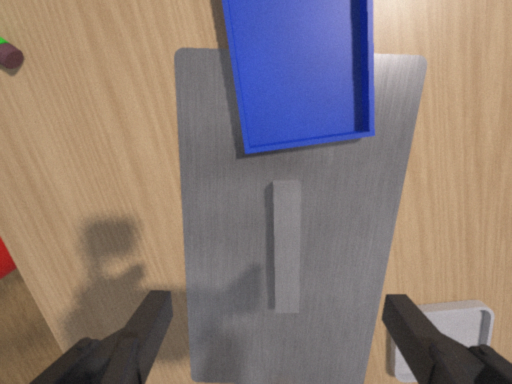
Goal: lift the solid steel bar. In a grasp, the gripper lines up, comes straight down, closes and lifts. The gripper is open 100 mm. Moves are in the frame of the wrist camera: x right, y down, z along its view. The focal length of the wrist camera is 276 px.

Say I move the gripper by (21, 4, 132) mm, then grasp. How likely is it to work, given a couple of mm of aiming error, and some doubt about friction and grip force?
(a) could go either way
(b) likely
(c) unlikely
a

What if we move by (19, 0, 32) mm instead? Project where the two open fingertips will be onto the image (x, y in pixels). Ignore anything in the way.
(221, 281) and (391, 284)

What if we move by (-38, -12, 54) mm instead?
(140, 253) and (289, 255)

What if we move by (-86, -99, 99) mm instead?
(104, 136) and (224, 137)

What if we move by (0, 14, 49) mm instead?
(194, 295) and (348, 297)

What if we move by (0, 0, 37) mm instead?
(190, 278) and (355, 281)

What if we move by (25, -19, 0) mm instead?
(225, 263) and (436, 266)

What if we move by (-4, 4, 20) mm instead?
(176, 296) and (359, 299)
